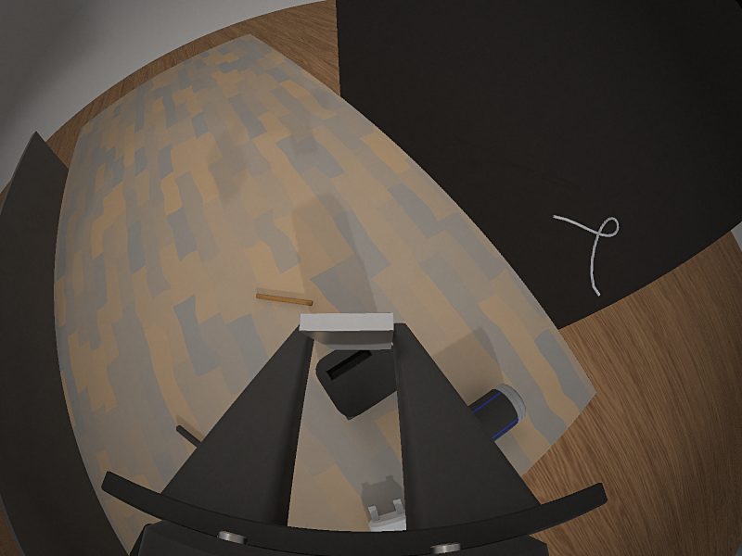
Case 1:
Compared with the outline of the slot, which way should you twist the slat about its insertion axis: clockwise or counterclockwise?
Twist it counterclockwise.
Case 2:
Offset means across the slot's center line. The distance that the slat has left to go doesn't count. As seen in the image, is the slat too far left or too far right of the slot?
Too far right
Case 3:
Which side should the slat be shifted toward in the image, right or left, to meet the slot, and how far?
Left, 7.4 mm
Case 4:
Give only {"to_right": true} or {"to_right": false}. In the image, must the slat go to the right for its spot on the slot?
{"to_right": false}
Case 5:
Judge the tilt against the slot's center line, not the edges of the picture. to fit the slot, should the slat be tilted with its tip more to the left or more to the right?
left
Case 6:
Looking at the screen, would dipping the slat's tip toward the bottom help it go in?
Yes
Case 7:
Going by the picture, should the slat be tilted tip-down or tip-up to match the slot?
tip-down
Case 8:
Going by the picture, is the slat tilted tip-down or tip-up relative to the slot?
tip-up
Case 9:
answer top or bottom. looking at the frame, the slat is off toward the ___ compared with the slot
top
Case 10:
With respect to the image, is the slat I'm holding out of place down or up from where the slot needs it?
up
